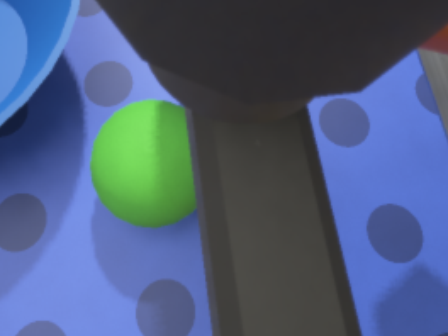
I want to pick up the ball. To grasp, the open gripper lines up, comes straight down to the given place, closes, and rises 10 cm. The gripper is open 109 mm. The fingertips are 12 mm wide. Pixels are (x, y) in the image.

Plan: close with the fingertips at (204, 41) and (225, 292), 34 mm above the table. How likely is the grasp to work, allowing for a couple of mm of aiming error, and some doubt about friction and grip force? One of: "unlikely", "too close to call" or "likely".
unlikely
